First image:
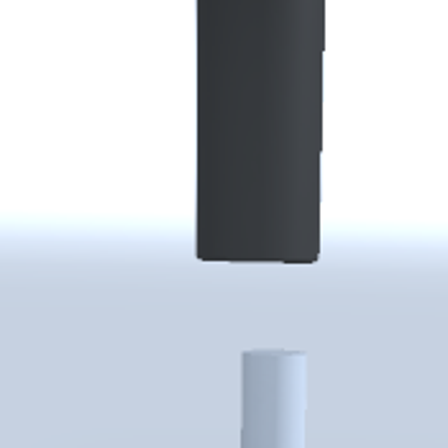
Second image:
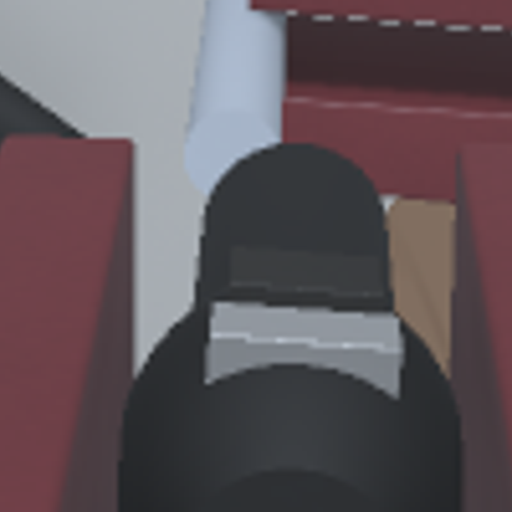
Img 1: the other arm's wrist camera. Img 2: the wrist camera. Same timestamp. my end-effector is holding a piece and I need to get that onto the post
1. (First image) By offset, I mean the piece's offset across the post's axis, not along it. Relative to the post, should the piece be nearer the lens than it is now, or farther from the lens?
Farther

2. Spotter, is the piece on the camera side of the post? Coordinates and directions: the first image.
Yes

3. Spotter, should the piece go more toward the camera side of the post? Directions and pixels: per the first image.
No

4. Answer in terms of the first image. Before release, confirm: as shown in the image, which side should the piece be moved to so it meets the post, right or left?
Right
